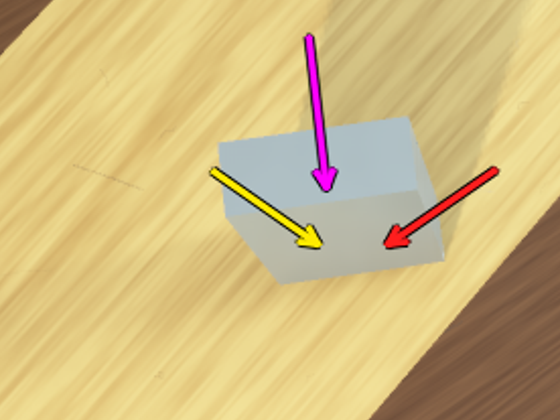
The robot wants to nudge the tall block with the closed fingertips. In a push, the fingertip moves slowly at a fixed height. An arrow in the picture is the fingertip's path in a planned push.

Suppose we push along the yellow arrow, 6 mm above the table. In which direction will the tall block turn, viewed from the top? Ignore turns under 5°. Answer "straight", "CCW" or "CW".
CCW
